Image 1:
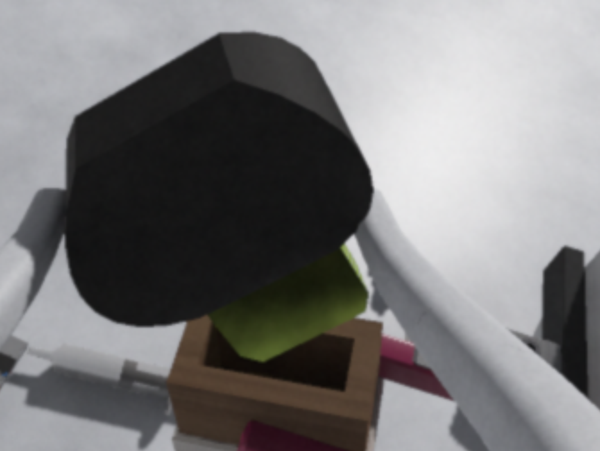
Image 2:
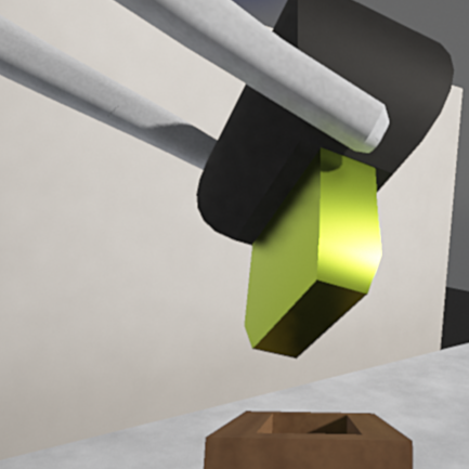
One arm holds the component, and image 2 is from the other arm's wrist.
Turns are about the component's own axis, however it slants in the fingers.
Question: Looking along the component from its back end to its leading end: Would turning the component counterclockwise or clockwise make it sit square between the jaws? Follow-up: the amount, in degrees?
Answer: clockwise, 9°
